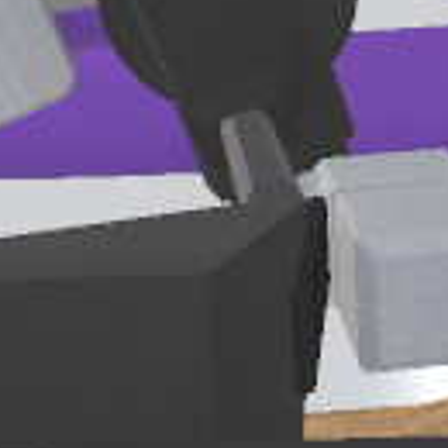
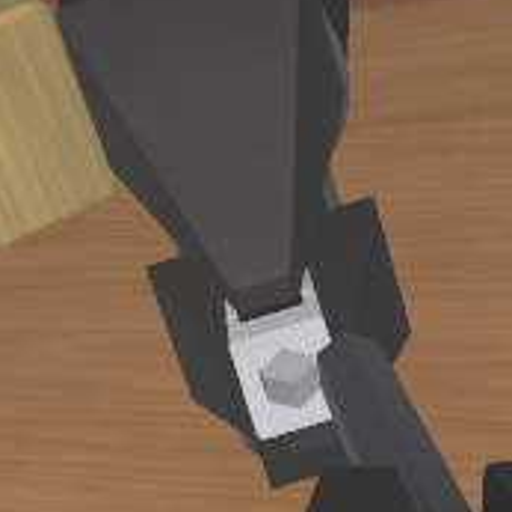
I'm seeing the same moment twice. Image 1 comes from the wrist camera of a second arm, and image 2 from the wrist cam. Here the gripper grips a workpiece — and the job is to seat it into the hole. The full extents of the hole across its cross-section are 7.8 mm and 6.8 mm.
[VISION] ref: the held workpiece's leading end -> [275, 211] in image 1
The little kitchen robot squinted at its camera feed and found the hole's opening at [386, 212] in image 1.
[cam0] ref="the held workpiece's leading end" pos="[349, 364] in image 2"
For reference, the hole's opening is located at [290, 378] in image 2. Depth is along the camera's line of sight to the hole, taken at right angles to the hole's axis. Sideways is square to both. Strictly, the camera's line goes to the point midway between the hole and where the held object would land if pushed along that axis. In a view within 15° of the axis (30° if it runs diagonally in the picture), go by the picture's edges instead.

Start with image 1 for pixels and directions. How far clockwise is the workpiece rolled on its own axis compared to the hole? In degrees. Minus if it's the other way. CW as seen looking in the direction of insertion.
9
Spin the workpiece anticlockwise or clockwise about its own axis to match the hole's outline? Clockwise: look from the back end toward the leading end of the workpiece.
Anticlockwise
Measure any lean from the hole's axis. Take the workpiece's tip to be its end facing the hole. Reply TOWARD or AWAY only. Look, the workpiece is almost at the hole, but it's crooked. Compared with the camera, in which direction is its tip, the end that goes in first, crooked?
TOWARD
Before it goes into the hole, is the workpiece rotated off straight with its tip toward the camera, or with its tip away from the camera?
It's rotated with its tip toward the camera.
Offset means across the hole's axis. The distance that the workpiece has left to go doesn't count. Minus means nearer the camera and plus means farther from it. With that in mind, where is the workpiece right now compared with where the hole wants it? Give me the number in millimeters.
+3.6 mm
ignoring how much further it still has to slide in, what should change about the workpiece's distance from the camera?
make it closer
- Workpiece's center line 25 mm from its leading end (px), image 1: [258, 161]
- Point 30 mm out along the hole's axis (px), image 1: [342, 135]
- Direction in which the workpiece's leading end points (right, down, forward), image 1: [0.17, 0.21, -0.96]
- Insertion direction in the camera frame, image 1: [0.18, 0.25, -0.95]
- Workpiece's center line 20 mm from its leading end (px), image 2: [382, 436]
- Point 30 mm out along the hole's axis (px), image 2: [312, 480]
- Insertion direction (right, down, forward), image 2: [-0.04, -0.25, 0.97]
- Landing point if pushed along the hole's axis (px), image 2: [325, 294]
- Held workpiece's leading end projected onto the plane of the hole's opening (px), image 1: [299, 288]
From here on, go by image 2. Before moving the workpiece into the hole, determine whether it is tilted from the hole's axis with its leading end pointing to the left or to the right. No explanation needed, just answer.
Left
